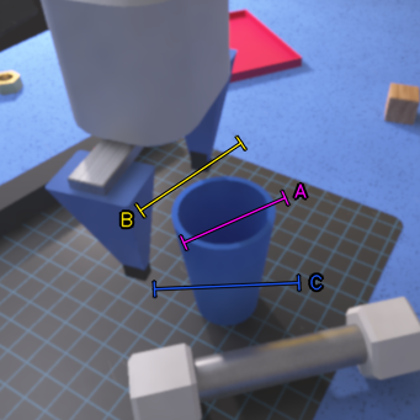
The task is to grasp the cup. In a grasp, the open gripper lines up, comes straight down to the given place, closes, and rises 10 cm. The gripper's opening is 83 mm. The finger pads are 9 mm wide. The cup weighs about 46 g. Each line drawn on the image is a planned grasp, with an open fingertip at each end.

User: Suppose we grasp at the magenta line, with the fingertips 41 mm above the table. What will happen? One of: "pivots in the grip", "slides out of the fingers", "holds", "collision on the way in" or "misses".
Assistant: collision on the way in
